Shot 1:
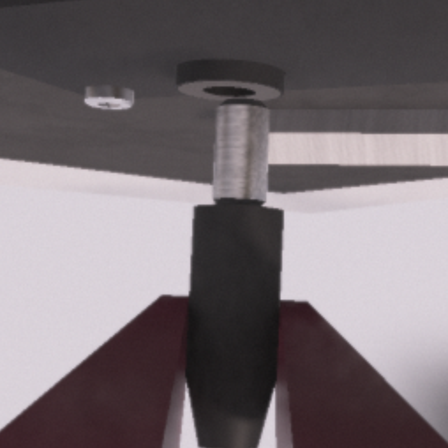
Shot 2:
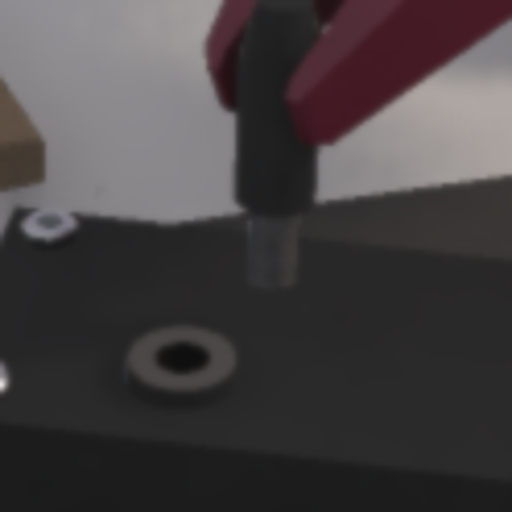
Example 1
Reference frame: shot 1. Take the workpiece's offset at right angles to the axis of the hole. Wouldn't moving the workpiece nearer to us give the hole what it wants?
No
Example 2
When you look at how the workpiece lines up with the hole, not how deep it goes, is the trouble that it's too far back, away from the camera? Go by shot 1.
No
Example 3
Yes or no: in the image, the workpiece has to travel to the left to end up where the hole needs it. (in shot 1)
Yes
